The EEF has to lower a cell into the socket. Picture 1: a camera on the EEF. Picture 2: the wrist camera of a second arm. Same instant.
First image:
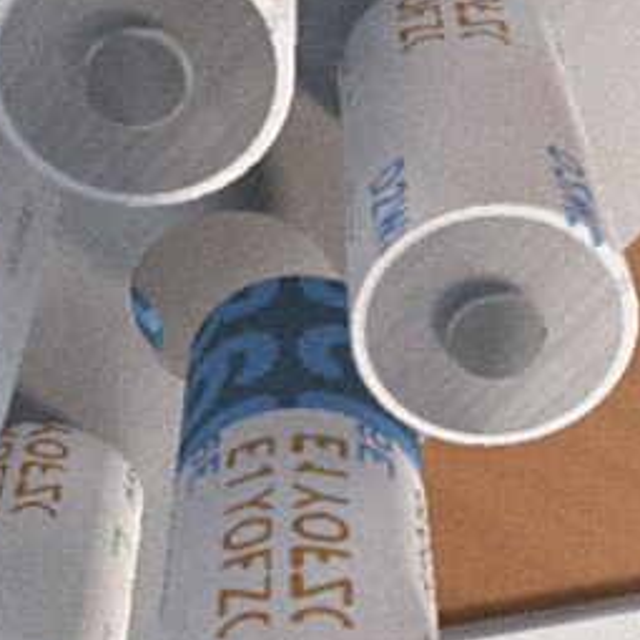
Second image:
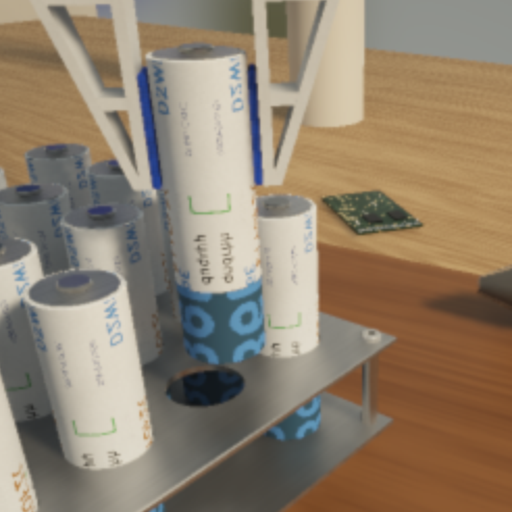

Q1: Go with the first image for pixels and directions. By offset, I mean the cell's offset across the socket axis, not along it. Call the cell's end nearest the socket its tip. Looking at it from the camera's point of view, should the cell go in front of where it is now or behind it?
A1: behind
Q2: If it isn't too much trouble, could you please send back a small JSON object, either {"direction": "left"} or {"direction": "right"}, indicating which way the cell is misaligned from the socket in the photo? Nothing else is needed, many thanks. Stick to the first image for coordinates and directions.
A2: {"direction": "right"}
